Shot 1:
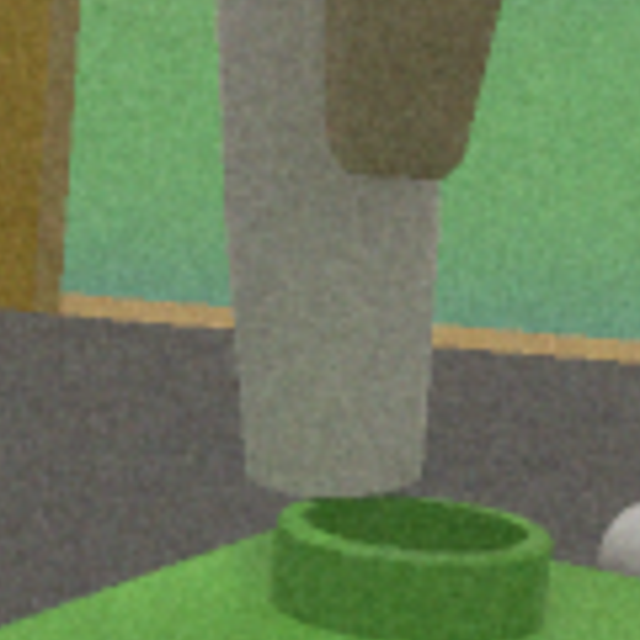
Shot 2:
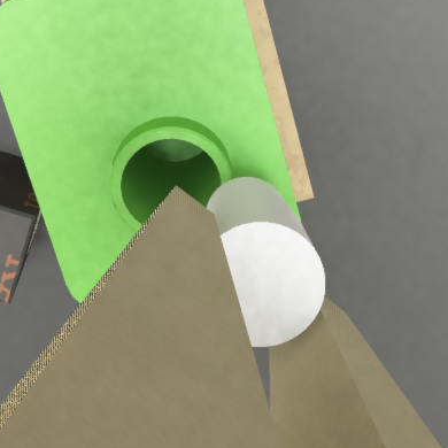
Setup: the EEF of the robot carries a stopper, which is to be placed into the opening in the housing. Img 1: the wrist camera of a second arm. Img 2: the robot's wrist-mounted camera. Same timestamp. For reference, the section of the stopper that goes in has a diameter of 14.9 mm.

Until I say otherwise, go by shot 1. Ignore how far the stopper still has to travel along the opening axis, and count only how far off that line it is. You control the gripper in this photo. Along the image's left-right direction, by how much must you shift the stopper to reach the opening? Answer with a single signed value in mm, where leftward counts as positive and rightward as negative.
-6.0 mm
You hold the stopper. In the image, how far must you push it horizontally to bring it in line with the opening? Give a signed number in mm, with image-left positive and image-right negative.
-6.0 mm
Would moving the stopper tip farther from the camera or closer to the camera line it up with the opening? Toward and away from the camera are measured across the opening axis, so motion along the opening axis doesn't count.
closer
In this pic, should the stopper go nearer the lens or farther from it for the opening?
Nearer
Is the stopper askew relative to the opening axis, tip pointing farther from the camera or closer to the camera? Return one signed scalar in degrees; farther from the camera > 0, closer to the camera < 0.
6.0
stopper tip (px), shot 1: (334, 470)
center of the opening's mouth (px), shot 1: (415, 524)
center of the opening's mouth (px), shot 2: (171, 186)
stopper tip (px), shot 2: (246, 216)
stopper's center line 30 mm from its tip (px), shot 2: (257, 272)
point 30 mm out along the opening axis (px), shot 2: (166, 266)
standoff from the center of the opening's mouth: 1.0 mm
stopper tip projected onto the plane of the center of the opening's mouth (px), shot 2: (245, 214)
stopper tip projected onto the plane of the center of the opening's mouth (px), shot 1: (333, 483)
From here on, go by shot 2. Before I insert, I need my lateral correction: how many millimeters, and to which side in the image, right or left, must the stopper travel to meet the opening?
11.4 mm, left
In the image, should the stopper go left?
Yes
